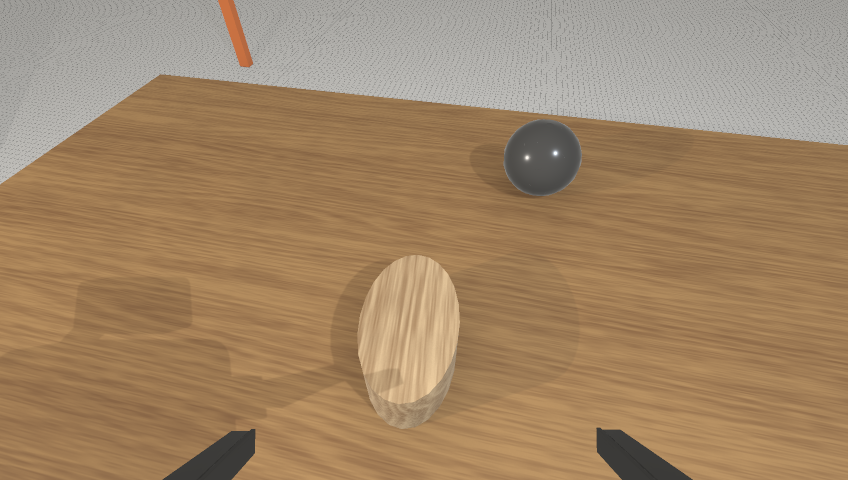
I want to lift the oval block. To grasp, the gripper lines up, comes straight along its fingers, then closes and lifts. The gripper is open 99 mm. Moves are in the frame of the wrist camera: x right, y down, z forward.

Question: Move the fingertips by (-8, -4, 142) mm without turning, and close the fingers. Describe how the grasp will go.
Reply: The fingers miss it, and close on air.

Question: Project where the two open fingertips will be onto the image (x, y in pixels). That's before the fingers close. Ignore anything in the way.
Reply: (335, 324) and (489, 323)

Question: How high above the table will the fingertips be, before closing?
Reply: 45 mm

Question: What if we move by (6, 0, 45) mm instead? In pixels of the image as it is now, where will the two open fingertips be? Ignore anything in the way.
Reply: (317, 385) and (564, 384)

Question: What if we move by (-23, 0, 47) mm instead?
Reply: (246, 383) and (490, 382)
